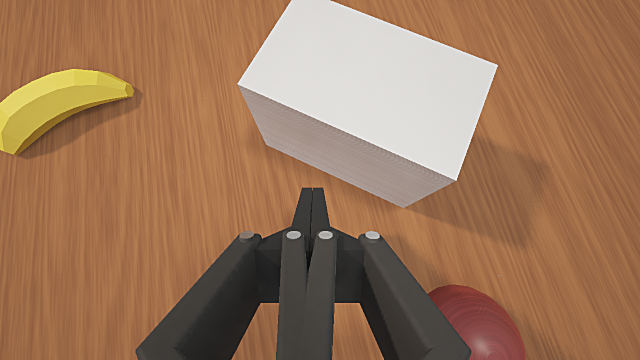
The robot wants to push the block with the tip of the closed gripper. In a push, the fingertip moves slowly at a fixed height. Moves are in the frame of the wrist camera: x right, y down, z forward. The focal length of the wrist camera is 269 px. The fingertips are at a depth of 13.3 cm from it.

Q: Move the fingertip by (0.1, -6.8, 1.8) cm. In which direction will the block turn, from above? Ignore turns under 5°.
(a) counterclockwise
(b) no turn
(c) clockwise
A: c

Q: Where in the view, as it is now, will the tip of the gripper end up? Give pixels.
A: (315, 84)
